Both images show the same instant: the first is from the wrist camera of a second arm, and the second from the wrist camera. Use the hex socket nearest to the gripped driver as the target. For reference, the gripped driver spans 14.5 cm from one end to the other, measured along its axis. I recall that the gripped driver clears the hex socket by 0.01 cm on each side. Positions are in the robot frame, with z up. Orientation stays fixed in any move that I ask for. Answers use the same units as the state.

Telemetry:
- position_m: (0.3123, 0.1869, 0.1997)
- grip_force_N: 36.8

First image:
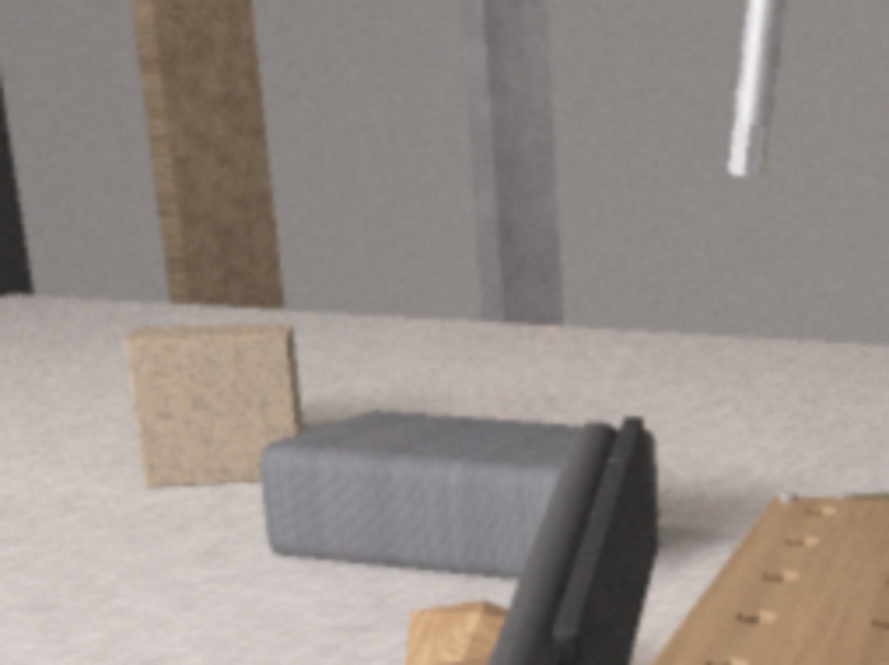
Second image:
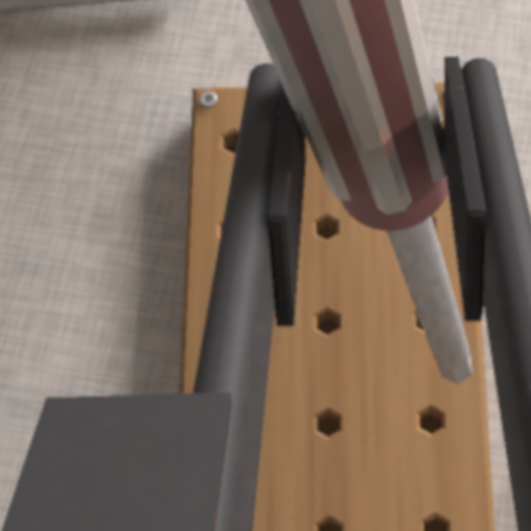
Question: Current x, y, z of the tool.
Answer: (0.3123, 0.1869, 0.1997)
